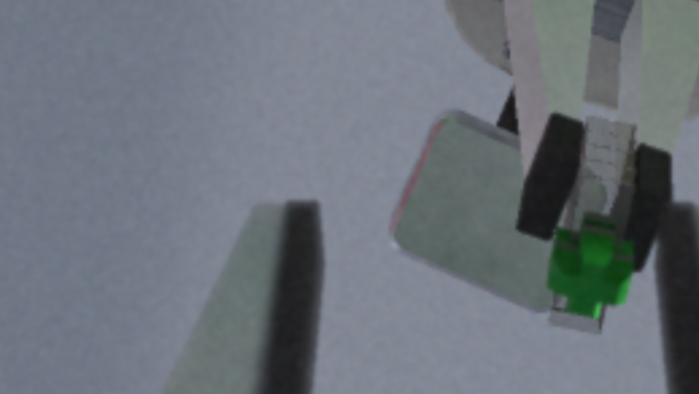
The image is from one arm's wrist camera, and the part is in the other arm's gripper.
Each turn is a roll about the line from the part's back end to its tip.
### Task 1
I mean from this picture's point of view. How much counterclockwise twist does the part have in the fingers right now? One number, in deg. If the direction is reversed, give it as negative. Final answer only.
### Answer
+9
